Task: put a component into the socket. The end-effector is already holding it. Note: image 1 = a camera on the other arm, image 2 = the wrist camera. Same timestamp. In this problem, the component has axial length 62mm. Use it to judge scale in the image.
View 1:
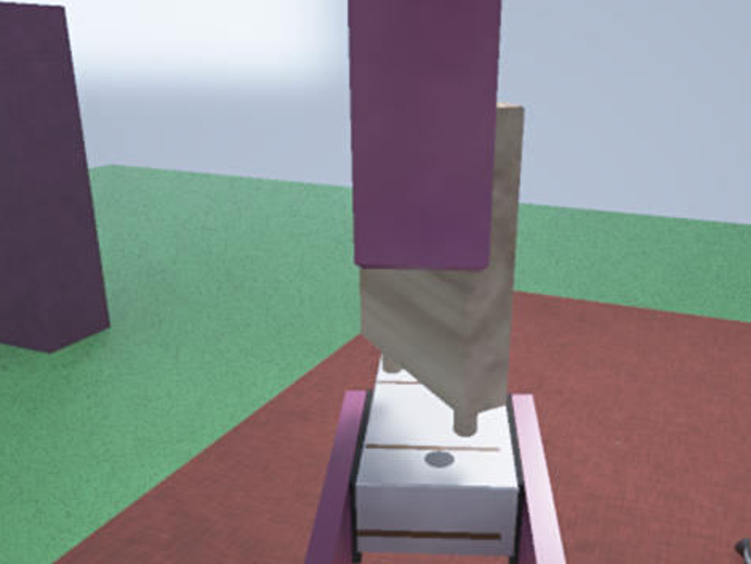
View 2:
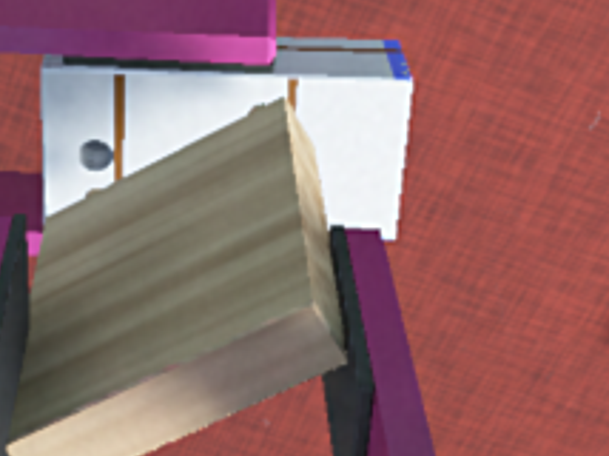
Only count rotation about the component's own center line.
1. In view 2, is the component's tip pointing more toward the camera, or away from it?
away

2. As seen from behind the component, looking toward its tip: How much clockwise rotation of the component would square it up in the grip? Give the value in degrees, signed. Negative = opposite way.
32
